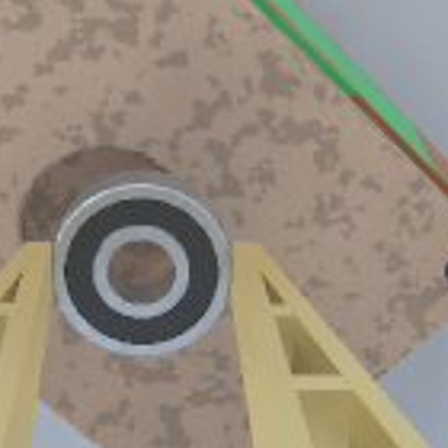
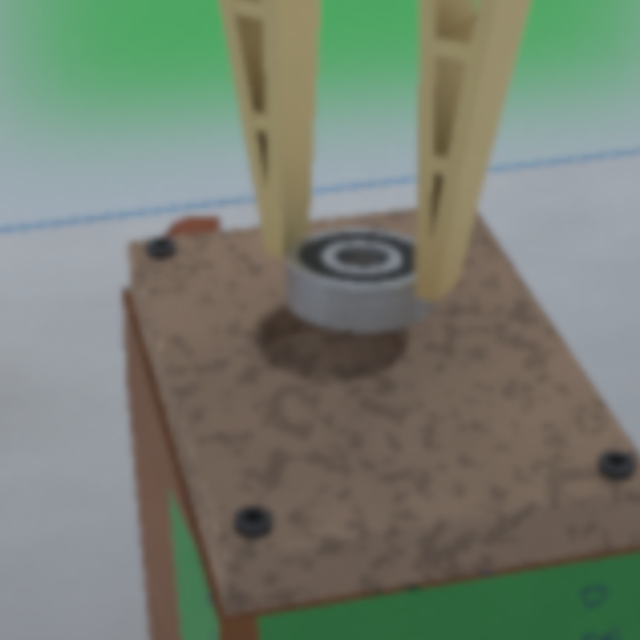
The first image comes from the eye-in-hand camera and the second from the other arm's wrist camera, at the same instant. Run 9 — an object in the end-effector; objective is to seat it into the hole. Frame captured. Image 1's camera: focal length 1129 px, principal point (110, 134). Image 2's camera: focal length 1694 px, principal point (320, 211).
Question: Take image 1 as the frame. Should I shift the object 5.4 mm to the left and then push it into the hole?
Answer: Not yet. Swing the object's back end 3° to the right and 8° further from the camera, pivoting on its leading end. Then make that move, and guide it straight in.
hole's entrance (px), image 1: (104, 229)
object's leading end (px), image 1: (142, 253)
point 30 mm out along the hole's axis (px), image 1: (109, 330)
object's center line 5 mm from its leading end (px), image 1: (141, 265)
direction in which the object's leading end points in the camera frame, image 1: [0.05, -0.23, 0.97]
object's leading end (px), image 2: (360, 299)
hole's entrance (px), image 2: (331, 335)
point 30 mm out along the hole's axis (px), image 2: (334, 184)
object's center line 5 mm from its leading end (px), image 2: (361, 272)
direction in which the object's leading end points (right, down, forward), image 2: [-0.02, 0.93, 0.37]
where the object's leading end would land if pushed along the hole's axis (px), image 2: (358, 343)
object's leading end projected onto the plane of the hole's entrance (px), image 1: (139, 226)
